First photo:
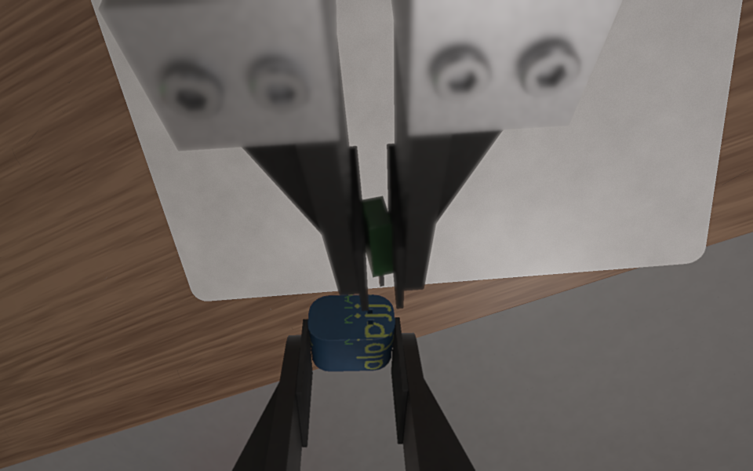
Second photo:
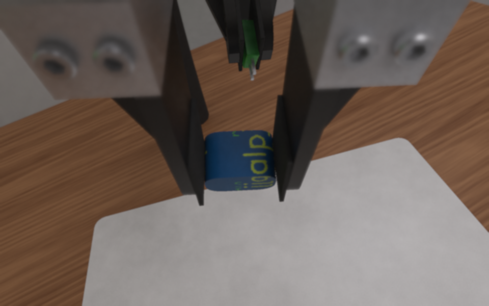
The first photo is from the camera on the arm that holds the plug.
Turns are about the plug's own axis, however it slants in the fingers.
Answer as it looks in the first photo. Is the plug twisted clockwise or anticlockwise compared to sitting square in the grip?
anticlockwise
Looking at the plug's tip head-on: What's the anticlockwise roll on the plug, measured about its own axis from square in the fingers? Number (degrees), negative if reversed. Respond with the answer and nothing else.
-9.7
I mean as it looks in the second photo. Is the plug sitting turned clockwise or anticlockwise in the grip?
clockwise
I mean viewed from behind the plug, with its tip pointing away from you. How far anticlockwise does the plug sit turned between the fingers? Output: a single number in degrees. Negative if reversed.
9.7
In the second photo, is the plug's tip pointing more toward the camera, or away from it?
toward
